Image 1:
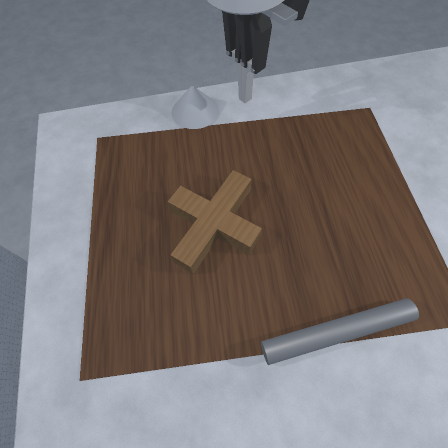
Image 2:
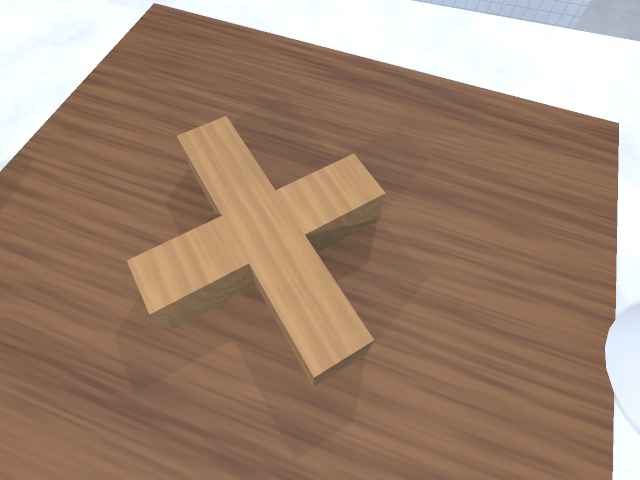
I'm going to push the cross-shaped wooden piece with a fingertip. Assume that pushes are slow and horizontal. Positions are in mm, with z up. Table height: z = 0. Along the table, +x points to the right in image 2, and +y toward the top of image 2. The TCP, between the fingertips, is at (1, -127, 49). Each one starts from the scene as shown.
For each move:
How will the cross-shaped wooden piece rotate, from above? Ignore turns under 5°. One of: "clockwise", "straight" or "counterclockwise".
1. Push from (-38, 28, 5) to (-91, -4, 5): straight
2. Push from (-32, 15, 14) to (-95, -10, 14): straight
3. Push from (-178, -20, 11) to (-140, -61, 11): counterclockwise
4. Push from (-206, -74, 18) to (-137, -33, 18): straight
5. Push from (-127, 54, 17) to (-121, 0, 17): counterclockwise
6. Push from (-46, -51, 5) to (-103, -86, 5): clockwise
